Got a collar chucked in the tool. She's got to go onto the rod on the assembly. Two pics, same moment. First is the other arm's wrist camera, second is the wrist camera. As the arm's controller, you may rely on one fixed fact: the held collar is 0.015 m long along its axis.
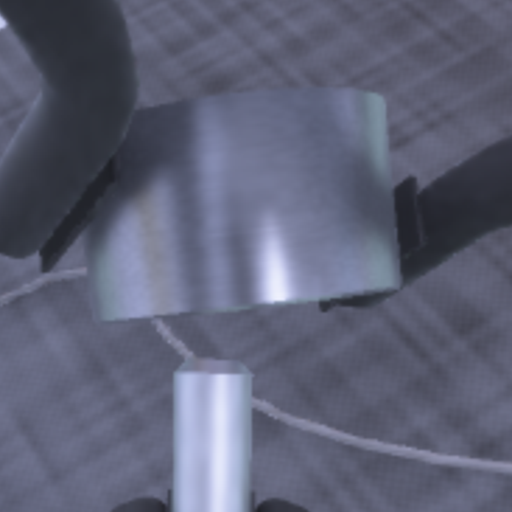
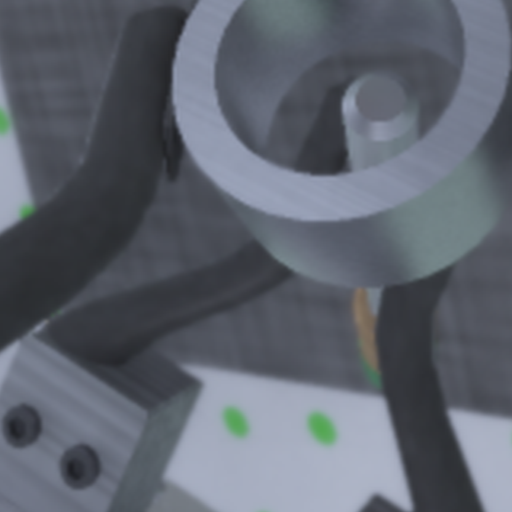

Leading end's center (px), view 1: (246, 307)
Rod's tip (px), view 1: (213, 359)
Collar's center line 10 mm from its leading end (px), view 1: (233, 184)
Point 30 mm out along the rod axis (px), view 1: (218, 11)
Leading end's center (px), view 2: (374, 139)
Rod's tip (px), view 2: (380, 99)
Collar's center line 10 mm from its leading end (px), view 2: (350, 84)
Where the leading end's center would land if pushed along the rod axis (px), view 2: (376, 160)
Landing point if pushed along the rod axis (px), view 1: (246, 359)
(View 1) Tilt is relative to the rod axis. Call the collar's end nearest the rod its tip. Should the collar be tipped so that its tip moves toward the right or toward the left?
Its tip should move toward the left.
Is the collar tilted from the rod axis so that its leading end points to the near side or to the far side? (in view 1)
Far side
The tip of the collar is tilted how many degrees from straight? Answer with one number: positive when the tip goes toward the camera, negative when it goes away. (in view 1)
-4.4°
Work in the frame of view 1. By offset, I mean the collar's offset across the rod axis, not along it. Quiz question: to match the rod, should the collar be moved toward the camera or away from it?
Away from it
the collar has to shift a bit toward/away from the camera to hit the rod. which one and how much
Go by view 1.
away, 5.3 mm
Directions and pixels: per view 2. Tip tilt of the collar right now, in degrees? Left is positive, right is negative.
-8.7°
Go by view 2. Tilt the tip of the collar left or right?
Left
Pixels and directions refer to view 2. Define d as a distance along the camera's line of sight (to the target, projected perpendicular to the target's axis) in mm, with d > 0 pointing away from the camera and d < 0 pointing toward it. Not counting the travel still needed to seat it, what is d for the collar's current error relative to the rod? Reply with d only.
-5.9
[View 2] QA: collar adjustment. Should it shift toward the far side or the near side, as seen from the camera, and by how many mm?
Far side, 5.9 mm
